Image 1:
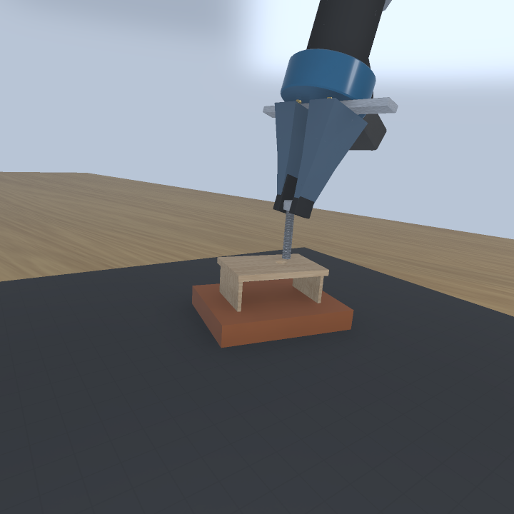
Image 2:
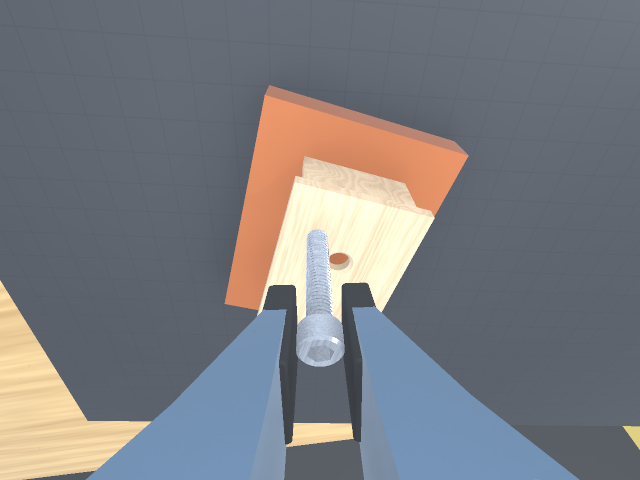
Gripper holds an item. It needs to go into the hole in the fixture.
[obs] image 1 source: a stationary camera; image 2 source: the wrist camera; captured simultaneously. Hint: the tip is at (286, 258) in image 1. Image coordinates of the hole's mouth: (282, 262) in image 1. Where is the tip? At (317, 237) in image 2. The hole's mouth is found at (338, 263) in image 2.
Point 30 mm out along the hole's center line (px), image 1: (285, 227)
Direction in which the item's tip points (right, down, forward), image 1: [-0.07, 0.96, 0.26]
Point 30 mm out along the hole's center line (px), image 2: (344, 322)
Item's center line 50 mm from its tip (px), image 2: (320, 350)
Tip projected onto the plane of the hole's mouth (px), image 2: (317, 237)
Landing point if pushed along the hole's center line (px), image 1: (286, 258)
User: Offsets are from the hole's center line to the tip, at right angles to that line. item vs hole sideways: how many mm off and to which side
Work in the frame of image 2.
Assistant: 7.5 mm, left
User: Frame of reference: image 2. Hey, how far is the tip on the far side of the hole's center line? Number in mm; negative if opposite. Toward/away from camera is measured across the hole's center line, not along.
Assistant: -13.3
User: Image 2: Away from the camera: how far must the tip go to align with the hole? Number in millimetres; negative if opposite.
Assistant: 13.3
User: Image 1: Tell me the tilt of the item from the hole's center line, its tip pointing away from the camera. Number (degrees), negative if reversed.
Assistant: 0
